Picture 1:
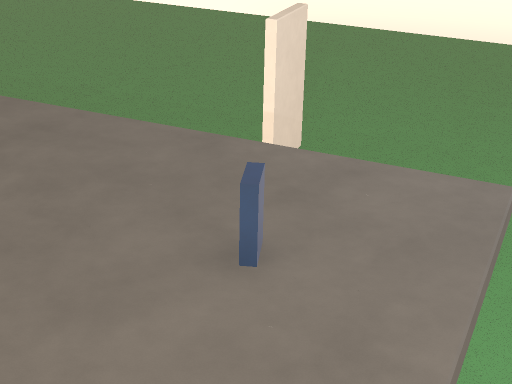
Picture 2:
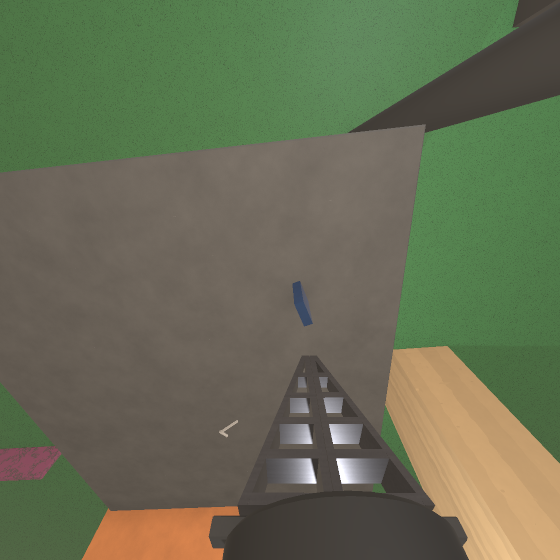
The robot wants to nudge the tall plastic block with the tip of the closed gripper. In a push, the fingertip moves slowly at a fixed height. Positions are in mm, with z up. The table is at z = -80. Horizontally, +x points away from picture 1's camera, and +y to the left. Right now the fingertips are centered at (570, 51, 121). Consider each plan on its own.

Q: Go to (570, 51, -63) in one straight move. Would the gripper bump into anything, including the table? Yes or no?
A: No

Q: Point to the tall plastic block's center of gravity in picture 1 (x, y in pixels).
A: (251, 214)

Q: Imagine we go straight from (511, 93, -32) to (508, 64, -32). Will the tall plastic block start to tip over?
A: Yes.
